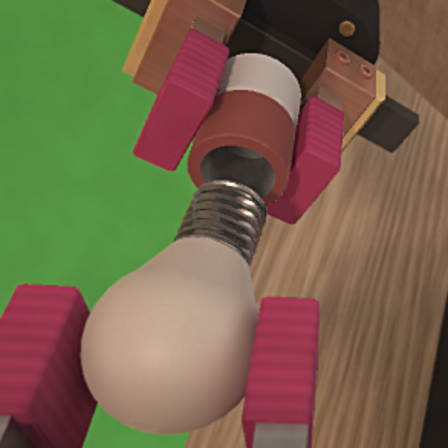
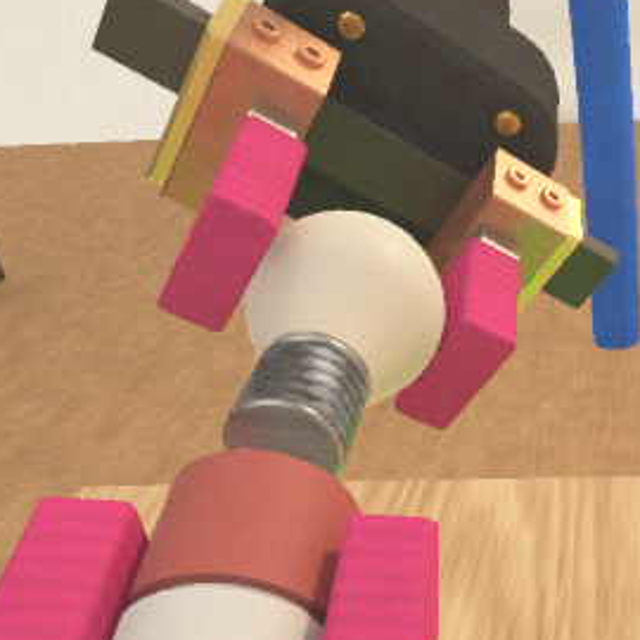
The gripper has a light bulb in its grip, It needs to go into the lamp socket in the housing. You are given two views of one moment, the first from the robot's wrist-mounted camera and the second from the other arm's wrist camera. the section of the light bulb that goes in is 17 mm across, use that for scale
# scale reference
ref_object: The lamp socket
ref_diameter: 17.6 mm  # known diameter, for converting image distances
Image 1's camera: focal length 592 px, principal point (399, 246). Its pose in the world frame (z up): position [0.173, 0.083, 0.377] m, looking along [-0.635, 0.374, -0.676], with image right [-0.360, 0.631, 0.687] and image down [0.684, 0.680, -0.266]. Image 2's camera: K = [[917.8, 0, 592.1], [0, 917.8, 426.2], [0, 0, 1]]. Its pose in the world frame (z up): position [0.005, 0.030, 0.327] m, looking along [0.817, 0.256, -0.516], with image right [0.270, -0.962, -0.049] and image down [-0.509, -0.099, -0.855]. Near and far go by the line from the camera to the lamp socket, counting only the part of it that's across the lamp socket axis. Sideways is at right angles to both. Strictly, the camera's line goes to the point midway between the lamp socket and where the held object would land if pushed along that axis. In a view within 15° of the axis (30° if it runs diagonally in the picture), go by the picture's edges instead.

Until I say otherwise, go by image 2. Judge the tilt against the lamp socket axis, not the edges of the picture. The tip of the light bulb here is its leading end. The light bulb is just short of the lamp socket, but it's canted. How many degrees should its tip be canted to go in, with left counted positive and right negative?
-6°
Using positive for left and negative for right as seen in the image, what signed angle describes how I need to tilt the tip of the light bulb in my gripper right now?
-6°
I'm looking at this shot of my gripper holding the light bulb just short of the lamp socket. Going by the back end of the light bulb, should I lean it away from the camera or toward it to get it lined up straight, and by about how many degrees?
Toward the camera, 6°
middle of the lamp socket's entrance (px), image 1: (238, 174)
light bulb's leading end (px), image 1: (232, 203)
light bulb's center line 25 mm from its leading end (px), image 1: (197, 294)
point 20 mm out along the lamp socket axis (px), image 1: (223, 235)
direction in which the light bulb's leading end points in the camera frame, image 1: [0.11, -0.78, 0.61]
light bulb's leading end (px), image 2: (282, 449)
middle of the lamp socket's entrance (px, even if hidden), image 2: (268, 508)
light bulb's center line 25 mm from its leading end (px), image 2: (329, 348)
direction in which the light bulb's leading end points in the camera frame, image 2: [-0.03, 0.62, -0.78]
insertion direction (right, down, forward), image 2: [0.02, 0.73, -0.68]
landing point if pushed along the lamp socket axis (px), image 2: (266, 507)
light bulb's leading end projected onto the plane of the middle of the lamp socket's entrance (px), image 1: (239, 174)
